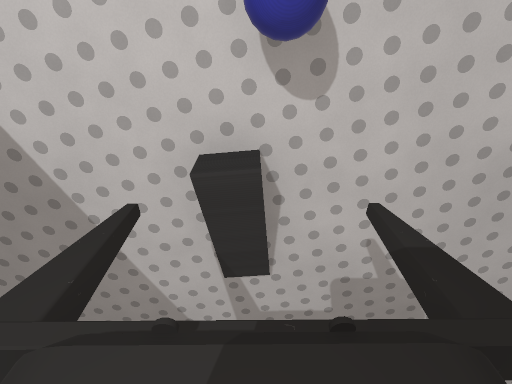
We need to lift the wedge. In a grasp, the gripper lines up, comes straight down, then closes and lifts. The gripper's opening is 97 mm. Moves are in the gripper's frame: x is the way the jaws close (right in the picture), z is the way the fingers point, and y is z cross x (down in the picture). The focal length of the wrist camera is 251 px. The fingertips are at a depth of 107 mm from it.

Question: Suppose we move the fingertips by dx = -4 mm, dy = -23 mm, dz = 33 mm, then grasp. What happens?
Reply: The fingers miss it, and close on air.

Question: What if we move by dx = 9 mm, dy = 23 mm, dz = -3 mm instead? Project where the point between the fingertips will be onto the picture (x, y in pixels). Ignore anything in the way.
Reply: (273, 253)
